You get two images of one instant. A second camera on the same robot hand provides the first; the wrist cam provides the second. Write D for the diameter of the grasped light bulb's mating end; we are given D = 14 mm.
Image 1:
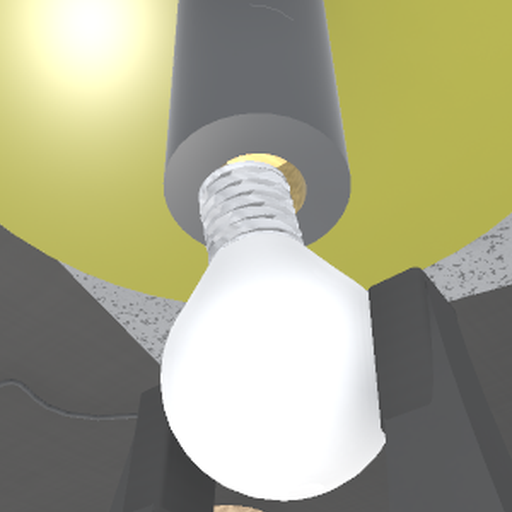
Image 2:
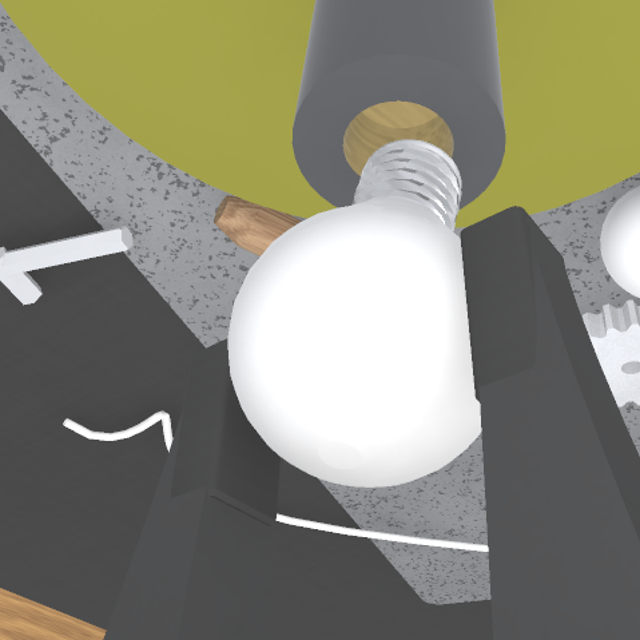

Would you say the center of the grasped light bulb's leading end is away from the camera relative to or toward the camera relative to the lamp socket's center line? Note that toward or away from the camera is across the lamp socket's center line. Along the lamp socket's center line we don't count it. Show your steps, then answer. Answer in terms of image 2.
Image 2: leading end at (412, 180), lamp socket at (398, 147)
Image 1: leading end at (243, 191), lamp socket at (258, 192)
Let g be the gap along the axis, d the offset away from image 2's camera, and s the offset to the right in image 2
s ≈ 2.2 mm
In image 2 it looks 4.4 mm out along the axis: 0.63 g + 0.78 d - 0.01 s = 4.4
In image 1 it looks -0.2 mm out along the axis: 0.66 g - 0.75 d + 0.01 s = -0.2
Solving: g = 3.2 mm, d = 3.1 mm
Answer: Away

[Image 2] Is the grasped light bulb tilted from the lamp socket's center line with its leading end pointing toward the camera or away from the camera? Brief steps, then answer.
Leading end at (412, 180)
30 mm back along its center line: (372, 332)
If it were straight, that would be at (408, 355)
The difference has a component of 17.9 px toward the camera
At about 5.48 px/mm, that's 17.9 / 5.48 = 3.3 mm
Its back end leans asin(3.3 / 30) = 6° that way, so its leading end points away from the camera
Answer: Away

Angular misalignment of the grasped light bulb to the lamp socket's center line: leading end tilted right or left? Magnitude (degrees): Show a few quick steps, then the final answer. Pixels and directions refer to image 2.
Leading end at (412, 180)
30 mm back along its center line: (372, 332)
If it were straight, that would be at (408, 355)
The difference has a component of 36.8 px left
At about 8.91 px/mm, that's 36.8 / 8.91 = 4.1 mm
Its back end leans asin(4.1 / 30) = 8° that way, so its leading end points right
Answer: Right, 8°
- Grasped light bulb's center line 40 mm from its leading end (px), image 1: (294, 435)
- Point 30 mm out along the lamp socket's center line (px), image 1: (263, 348)
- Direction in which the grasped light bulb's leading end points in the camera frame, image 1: [-0.19, -0.85, 0.50]
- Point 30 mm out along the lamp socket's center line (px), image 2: (390, 315)
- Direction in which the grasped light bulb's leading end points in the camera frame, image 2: [0.19, -0.66, 0.73]
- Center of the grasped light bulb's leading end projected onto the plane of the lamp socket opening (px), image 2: (413, 165)
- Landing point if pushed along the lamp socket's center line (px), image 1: (242, 177)

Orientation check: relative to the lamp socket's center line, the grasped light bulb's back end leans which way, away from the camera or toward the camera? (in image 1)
Away

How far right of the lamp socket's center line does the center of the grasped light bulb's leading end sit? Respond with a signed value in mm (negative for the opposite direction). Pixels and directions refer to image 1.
-2.3
